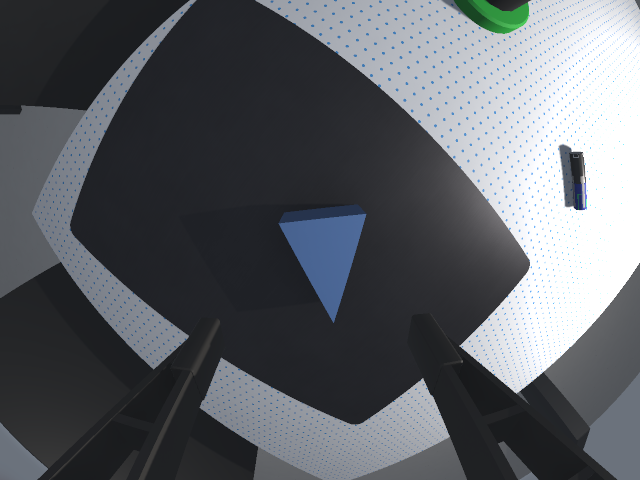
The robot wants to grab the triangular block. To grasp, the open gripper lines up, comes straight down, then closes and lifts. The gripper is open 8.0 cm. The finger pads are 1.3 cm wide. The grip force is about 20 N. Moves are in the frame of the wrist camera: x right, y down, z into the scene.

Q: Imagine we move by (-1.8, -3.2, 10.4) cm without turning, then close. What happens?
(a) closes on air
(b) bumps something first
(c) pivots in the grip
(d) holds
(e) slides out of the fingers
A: b

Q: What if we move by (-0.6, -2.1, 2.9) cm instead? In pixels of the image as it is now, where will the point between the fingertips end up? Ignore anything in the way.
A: (304, 277)

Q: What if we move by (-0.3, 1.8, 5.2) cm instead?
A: (311, 334)
